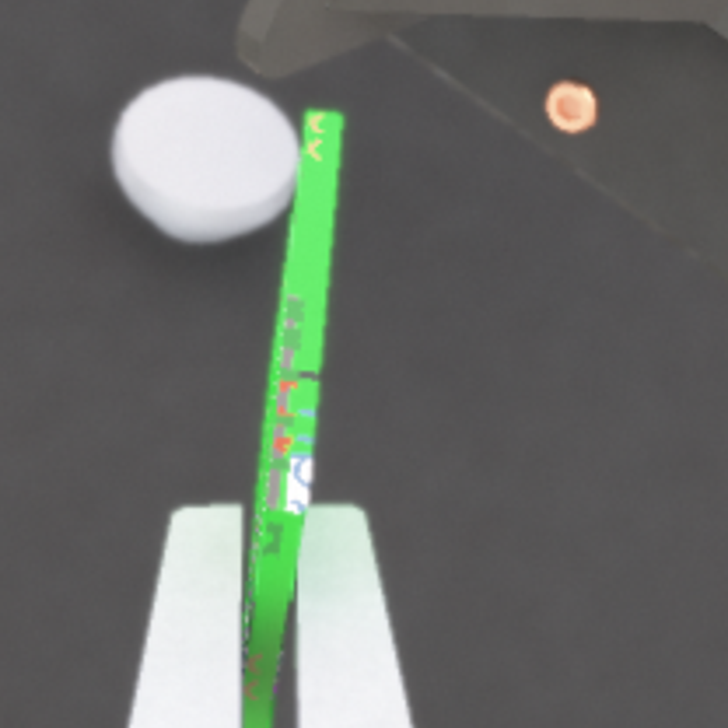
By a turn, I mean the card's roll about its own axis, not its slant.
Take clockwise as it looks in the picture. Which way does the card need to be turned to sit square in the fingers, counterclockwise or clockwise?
counterclockwise
